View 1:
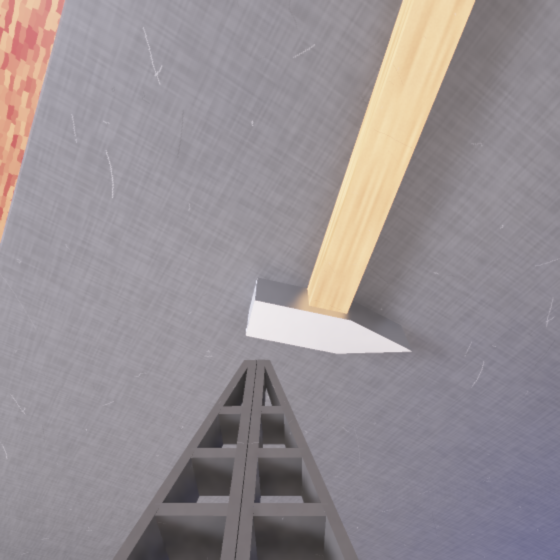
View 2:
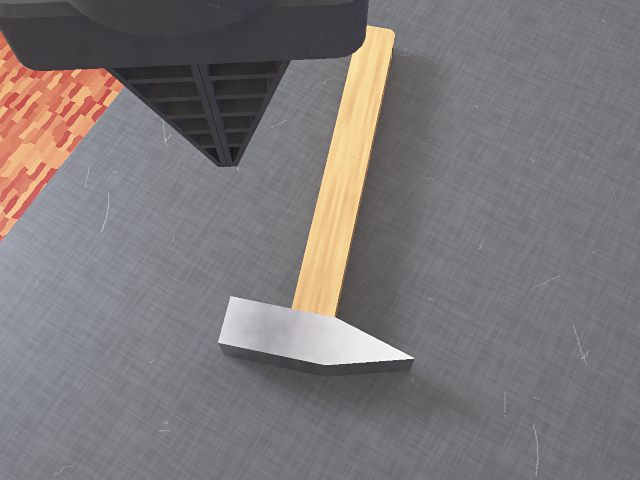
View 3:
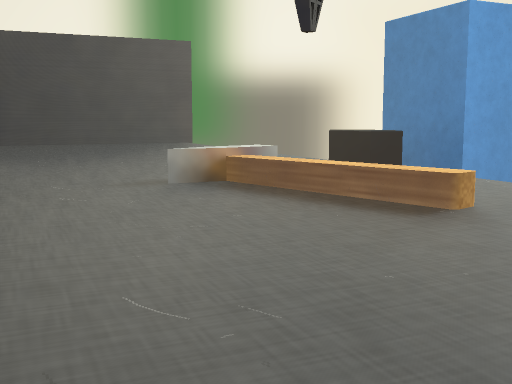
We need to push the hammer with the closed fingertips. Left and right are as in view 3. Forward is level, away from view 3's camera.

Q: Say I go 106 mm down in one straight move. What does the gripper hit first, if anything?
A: Nothing
